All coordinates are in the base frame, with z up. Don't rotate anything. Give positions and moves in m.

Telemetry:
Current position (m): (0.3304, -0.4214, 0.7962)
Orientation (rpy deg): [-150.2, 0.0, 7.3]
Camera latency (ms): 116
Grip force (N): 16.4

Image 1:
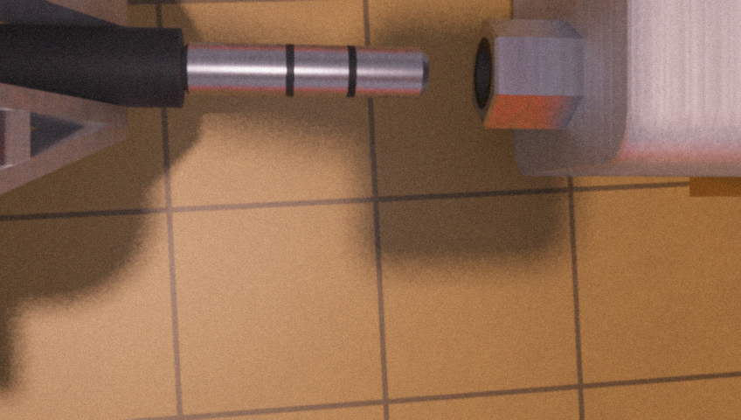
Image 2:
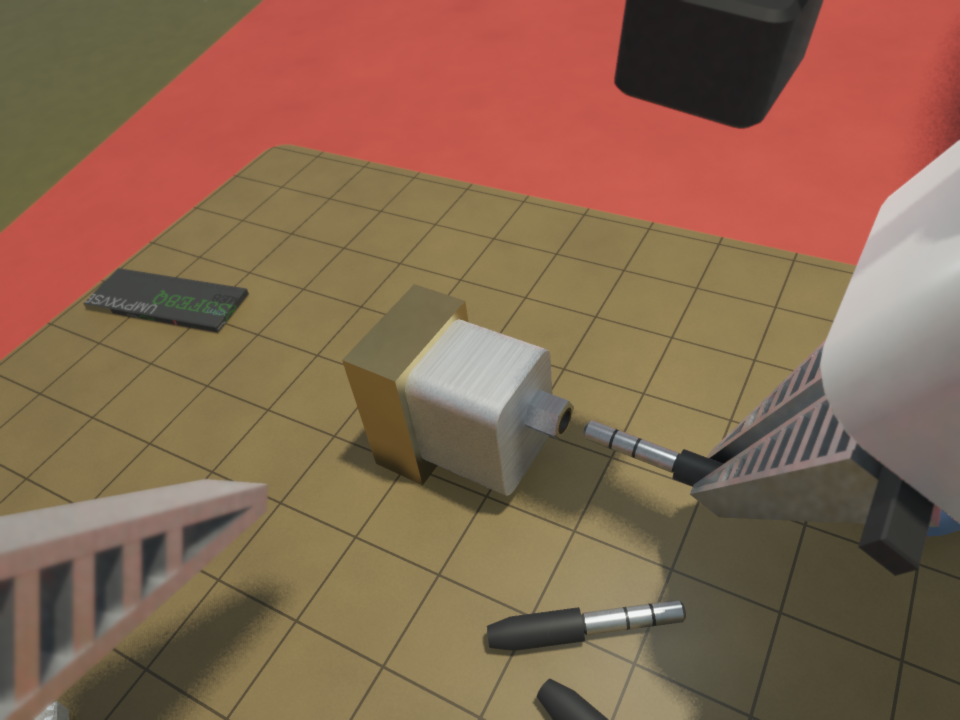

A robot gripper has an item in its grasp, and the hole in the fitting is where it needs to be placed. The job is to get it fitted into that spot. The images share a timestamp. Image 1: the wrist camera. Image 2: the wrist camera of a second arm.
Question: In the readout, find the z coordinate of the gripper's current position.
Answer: 0.7962 m
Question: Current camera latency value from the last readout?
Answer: 116 ms
